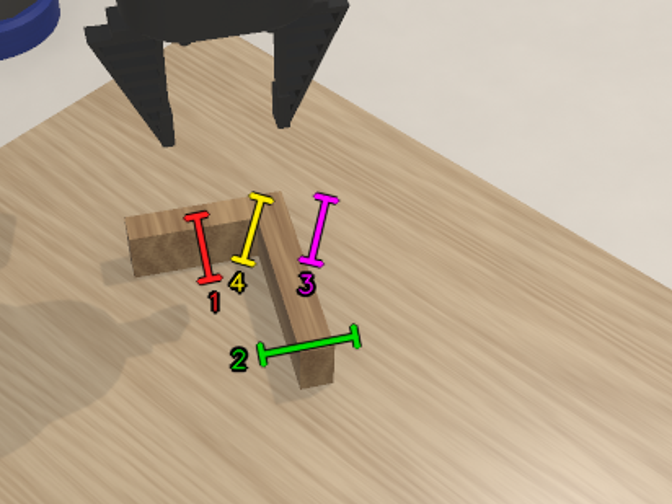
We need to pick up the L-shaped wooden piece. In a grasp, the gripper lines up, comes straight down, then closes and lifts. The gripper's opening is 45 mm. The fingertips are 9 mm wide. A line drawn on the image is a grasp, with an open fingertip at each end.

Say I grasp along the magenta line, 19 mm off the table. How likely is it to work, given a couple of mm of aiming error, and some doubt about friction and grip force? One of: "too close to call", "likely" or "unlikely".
unlikely
